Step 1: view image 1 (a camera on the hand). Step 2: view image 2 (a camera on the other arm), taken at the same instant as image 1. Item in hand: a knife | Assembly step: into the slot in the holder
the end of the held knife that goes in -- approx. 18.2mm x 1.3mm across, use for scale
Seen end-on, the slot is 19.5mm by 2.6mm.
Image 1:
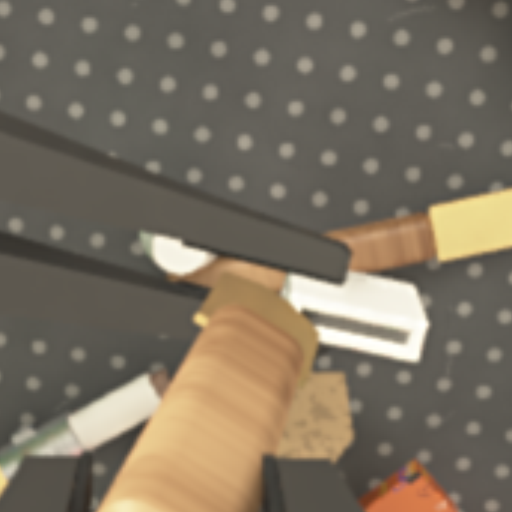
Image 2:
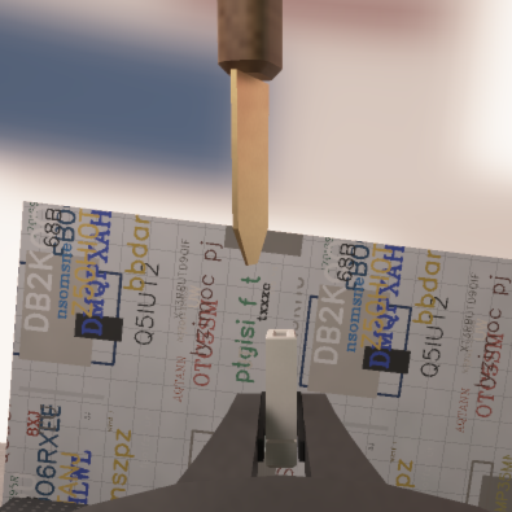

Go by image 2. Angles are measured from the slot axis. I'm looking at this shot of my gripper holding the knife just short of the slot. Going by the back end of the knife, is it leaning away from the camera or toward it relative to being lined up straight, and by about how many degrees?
Toward the camera, 5.1°

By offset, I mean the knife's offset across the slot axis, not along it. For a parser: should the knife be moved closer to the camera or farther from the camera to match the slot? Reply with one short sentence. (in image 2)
It should be moved farther from the camera.

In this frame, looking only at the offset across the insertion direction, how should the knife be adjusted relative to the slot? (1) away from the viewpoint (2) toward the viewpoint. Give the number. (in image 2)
1

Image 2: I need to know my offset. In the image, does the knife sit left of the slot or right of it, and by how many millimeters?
Left of it, 7 mm

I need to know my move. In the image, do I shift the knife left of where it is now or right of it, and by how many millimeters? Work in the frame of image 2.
Right of it, 7 mm
